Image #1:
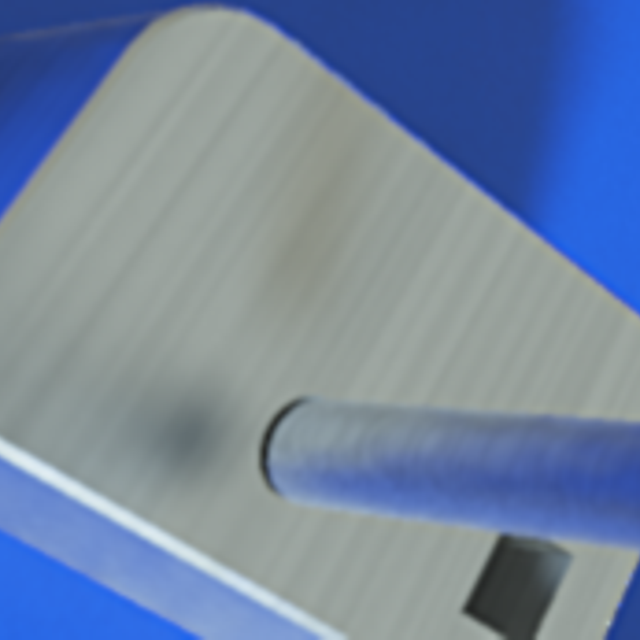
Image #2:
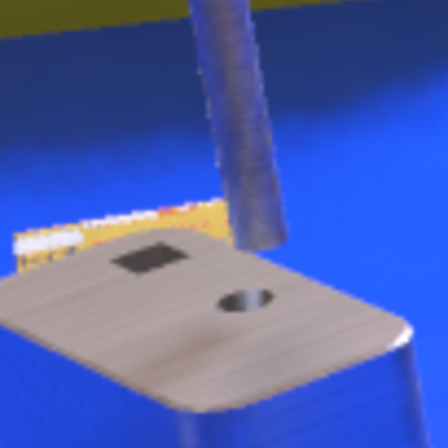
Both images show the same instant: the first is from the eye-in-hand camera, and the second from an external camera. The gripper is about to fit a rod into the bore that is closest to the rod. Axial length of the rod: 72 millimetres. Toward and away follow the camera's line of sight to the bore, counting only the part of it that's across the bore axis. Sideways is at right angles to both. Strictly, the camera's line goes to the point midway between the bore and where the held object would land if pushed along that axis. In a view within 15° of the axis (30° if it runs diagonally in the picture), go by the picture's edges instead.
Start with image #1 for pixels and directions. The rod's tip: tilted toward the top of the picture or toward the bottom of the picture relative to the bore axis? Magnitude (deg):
0°
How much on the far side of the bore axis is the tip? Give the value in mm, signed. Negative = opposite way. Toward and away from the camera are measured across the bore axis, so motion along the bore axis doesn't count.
-3.7
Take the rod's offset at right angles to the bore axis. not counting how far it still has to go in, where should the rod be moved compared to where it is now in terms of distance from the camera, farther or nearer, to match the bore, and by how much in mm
farther, 3.7 mm
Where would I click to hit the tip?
(316, 451)
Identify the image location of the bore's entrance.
(304, 447)
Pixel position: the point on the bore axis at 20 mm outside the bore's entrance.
(493, 466)
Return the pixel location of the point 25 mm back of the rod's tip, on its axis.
(576, 478)
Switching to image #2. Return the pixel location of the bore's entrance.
(244, 300)
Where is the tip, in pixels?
(261, 241)
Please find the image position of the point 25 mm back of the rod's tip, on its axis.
(221, 21)
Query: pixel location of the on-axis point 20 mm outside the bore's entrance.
(213, 128)
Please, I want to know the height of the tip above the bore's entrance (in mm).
7.3 mm
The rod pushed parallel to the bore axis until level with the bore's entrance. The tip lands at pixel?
(272, 303)
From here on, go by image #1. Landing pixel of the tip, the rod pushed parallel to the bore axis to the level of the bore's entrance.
(252, 444)
